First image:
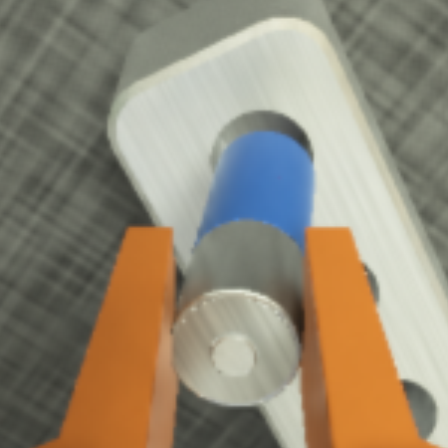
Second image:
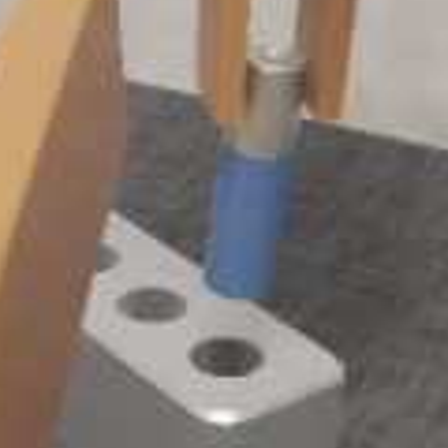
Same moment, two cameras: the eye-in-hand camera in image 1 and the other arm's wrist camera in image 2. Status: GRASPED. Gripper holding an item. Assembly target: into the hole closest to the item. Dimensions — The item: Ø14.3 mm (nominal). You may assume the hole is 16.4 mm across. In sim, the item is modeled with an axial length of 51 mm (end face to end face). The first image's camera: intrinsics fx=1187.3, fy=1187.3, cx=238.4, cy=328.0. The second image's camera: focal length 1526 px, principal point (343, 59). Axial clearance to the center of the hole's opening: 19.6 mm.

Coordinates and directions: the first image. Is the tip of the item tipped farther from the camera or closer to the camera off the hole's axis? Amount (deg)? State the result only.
0.6° farther
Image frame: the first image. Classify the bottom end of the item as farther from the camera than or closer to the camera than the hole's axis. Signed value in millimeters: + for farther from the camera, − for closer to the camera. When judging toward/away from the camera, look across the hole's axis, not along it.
-4.7
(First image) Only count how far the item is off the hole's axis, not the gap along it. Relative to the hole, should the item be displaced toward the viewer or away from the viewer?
Away from the viewer
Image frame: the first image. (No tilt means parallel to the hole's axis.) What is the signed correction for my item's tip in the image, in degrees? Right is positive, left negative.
-4.8°
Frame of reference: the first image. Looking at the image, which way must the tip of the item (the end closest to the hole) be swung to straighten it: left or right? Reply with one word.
left
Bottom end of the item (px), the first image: (265, 177)
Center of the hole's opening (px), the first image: (262, 159)
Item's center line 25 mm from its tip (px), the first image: (252, 251)
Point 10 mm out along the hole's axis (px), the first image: (263, 183)
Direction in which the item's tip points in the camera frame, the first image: [0.08, -0.48, 0.87]
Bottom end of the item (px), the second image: (236, 285)
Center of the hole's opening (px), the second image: (226, 357)
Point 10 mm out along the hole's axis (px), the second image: (229, 315)
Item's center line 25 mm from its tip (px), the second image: (254, 173)
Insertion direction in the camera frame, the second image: [-0.08, 0.94, 0.33]
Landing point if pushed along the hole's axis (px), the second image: (230, 368)
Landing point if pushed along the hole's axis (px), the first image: (262, 131)
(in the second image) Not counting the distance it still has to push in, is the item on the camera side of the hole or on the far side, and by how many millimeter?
On the camera side, 4.6 mm.
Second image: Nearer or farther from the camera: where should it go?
farther
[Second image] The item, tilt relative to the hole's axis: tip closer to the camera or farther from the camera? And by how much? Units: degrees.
0.9° closer
